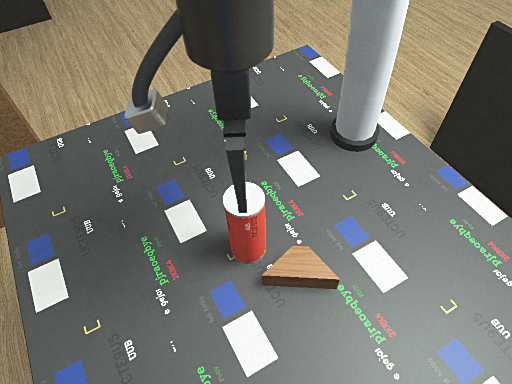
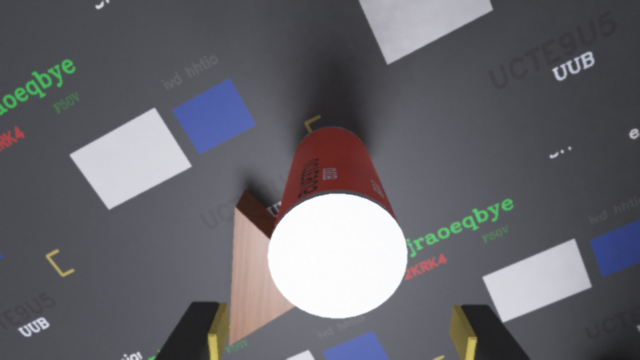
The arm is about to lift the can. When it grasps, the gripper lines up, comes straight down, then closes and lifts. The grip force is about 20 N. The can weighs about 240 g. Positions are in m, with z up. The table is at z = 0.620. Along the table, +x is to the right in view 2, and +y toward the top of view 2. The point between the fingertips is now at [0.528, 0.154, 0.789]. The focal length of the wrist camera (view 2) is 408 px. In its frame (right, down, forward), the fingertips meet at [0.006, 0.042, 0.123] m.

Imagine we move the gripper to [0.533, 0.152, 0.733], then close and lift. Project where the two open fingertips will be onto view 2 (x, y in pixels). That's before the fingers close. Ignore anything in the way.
[269, 238] and [424, 239]

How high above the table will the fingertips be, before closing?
0.113 m

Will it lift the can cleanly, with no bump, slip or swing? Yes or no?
Yes
